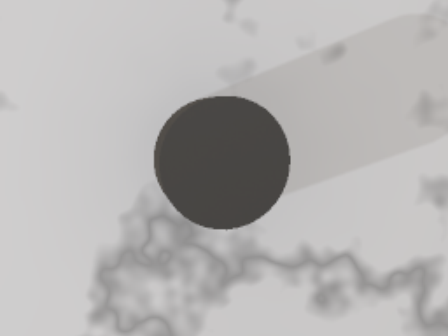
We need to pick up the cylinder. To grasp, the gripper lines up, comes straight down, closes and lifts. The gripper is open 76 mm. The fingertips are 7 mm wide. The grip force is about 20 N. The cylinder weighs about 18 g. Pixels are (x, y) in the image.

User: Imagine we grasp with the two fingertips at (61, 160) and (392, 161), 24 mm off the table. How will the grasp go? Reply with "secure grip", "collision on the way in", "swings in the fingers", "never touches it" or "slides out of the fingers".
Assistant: secure grip
